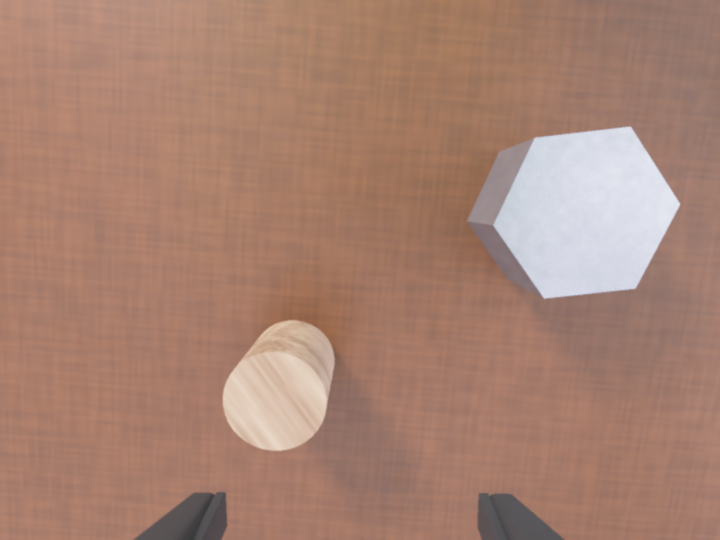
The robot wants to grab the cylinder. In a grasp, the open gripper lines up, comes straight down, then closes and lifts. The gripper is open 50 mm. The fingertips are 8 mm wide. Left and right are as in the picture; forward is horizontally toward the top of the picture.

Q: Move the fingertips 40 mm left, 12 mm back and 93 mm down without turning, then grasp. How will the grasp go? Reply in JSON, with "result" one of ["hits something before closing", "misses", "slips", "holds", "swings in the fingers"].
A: {"result": "hits something before closing"}

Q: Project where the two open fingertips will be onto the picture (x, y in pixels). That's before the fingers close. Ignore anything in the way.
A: (196, 384) and (319, 384)

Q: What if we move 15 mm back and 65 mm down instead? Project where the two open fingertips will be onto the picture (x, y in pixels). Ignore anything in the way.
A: (284, 425) and (429, 425)

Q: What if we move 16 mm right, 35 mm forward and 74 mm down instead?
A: (332, 277) and (475, 277)

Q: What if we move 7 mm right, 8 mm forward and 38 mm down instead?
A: (290, 394) and (469, 394)

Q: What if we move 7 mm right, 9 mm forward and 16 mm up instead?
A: (239, 519) and (546, 521)

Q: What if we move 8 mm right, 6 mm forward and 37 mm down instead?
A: (295, 401) and (474, 401)

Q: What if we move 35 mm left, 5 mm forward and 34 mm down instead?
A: (136, 408) and (319, 408)

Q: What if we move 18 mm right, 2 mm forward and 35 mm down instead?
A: (327, 418) and (510, 418)
